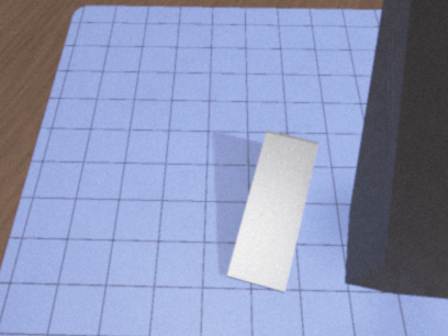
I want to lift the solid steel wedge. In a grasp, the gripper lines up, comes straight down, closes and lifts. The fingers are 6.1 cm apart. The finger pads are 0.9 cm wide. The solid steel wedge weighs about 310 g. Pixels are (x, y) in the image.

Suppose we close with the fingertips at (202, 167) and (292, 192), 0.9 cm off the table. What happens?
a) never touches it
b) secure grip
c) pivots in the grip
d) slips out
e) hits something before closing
e
